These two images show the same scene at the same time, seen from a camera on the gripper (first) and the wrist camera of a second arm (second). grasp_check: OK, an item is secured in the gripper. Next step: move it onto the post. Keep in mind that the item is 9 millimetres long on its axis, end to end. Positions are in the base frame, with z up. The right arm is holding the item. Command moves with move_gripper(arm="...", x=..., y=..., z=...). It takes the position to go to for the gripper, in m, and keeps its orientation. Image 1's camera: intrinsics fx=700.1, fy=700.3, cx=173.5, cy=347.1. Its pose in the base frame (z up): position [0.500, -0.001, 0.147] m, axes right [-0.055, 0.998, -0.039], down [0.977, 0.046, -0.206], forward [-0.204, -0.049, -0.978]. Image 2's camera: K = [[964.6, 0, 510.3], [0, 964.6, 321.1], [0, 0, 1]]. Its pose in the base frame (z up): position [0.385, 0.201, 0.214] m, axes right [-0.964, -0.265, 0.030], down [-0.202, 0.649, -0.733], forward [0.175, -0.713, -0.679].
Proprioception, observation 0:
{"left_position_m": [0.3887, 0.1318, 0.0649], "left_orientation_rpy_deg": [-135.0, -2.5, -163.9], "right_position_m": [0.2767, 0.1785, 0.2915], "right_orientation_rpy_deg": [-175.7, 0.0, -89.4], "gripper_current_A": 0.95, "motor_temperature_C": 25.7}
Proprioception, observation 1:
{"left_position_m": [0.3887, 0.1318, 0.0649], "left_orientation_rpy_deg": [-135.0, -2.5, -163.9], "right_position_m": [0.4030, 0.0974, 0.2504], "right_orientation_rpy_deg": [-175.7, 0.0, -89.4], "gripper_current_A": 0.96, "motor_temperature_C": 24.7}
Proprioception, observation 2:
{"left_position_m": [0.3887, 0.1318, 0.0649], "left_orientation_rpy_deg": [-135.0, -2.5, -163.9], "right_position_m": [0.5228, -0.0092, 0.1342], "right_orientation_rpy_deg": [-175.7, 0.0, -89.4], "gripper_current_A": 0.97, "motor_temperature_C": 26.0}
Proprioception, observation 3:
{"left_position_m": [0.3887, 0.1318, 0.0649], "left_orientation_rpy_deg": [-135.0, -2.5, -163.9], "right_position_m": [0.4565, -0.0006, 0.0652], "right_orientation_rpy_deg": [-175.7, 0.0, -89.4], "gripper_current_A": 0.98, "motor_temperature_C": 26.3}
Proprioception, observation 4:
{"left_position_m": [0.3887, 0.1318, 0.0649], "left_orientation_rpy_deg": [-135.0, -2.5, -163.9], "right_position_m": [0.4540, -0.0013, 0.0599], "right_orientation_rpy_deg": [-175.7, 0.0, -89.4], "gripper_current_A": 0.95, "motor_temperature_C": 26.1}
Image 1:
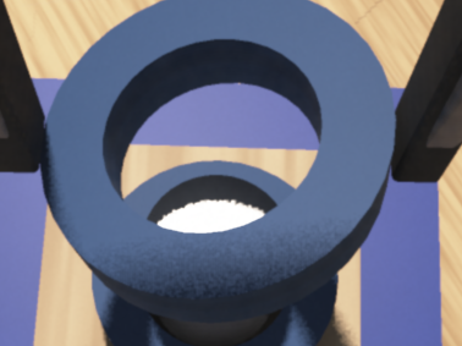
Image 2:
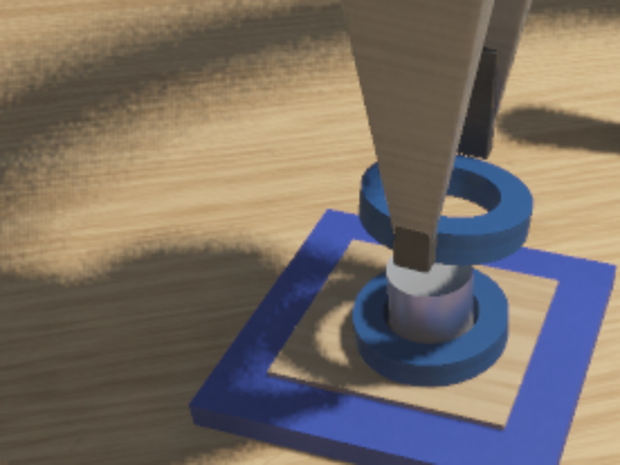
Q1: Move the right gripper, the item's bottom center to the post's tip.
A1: move_gripper(arm="right", x=0.4586, y=-0.0012, z=0.0418)
